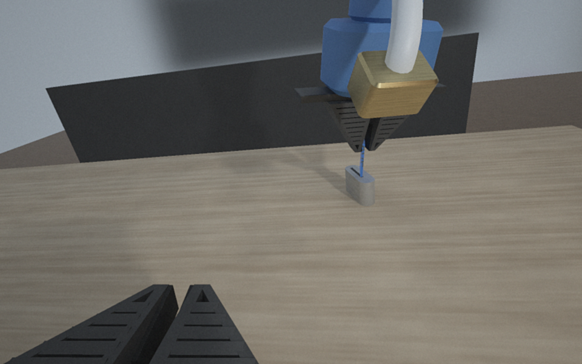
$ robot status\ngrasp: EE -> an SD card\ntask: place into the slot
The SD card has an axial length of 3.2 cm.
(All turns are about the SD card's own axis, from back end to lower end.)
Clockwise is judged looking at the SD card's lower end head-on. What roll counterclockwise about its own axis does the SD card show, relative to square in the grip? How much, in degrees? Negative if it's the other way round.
24
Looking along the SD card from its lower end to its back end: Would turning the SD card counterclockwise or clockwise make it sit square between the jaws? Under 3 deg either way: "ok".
Clockwise
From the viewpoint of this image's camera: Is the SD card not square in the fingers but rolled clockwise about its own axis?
Yes
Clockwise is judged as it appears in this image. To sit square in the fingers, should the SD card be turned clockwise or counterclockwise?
Counterclockwise
